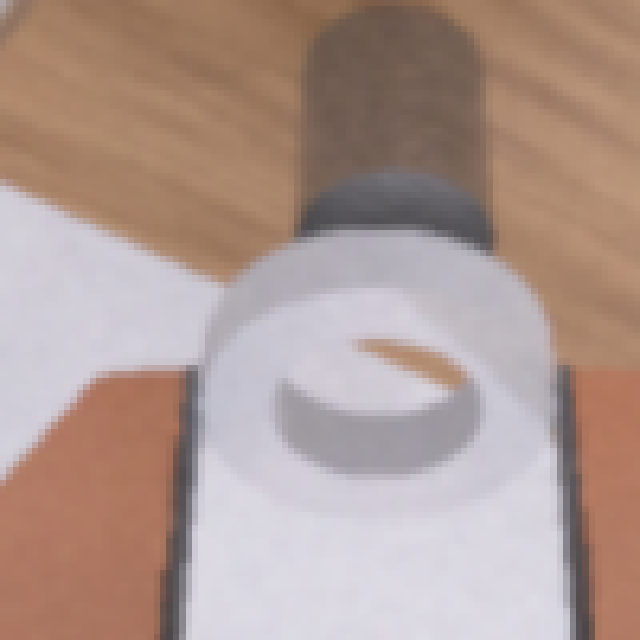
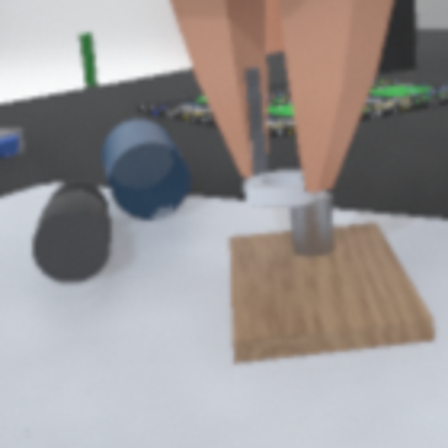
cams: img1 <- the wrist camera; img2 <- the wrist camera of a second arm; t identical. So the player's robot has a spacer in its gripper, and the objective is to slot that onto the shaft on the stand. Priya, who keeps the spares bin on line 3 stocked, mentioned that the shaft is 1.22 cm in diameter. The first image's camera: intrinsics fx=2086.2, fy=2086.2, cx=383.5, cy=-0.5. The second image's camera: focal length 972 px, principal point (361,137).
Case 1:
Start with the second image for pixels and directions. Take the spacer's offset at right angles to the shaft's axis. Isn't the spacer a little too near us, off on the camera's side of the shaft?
Yes
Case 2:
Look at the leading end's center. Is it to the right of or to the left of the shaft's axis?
left
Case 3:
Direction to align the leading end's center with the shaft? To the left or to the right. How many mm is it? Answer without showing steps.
right, 6.8 mm
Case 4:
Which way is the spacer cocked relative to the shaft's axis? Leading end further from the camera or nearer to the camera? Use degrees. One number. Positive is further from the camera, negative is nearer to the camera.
0
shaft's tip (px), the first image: (394,243)
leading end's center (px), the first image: (377,347)
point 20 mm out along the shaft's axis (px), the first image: (395,515)
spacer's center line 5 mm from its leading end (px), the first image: (377,409)
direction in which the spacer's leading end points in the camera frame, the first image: [0.00, -0.63, 0.78]
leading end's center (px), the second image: (285,197)
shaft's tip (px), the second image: (310,197)
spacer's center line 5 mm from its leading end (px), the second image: (284,180)
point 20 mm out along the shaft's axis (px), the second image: (304,127)
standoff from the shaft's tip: 1.4 mm
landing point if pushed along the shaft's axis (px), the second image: (286,202)
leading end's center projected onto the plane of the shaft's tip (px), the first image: (378,330)
